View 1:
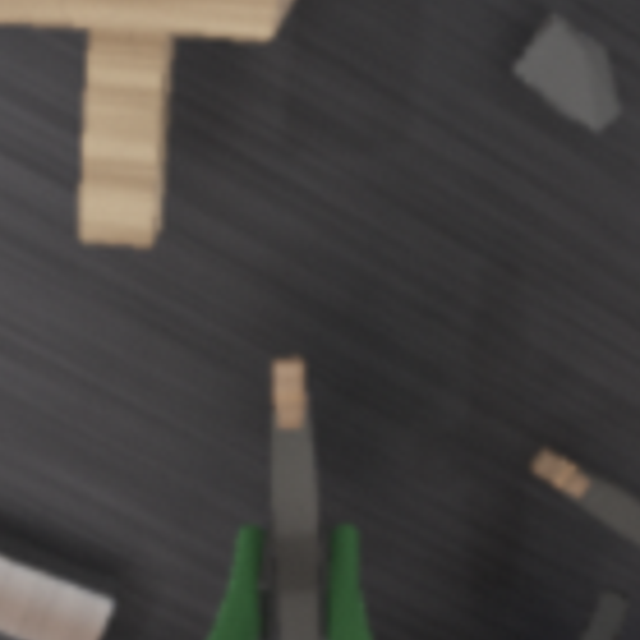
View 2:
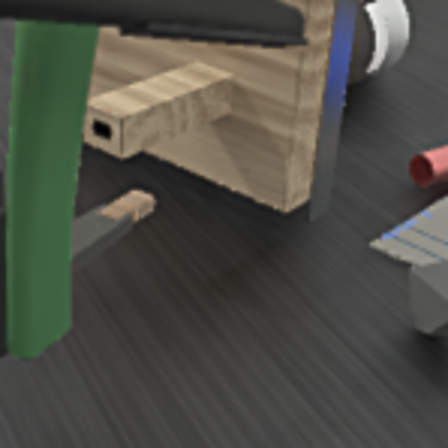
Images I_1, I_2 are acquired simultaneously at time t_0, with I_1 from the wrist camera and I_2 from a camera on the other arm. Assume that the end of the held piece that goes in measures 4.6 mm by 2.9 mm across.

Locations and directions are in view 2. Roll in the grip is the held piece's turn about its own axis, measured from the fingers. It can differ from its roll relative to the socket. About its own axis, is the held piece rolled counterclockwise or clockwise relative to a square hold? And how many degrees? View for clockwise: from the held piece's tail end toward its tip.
Unclear from this view: somewhere between 7° clockwise and 39° counterclockwise. A closer look or another angle would help.
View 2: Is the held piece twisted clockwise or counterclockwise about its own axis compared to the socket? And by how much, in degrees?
Unclear from this view: somewhere between 38° clockwise and 8° counterclockwise. I'd look again from closer, or from another side.
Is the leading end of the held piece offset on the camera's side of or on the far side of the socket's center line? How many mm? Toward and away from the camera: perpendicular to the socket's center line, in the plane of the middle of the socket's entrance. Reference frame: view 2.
camera's side, 22 mm
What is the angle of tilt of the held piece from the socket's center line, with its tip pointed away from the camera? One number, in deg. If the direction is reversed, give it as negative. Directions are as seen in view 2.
6
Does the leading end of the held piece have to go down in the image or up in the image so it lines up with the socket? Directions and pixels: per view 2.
up
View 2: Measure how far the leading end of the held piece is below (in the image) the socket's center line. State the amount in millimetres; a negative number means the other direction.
15
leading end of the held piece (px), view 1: [288, 361]
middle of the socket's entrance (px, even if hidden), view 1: [120, 236]
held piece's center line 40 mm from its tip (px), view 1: [299, 589]
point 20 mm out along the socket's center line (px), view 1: [115, 361]
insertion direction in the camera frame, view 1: [0.10, -0.91, -0.40]
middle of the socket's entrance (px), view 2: [102, 130]
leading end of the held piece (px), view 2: [143, 200]
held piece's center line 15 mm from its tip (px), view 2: [88, 235]
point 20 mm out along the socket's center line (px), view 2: [24, 159]
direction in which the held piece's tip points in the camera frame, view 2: [0.52, -0.29, 0.80]
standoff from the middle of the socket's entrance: 17 mm
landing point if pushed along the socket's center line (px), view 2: [206, 169]
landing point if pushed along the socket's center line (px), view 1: [298, 254]
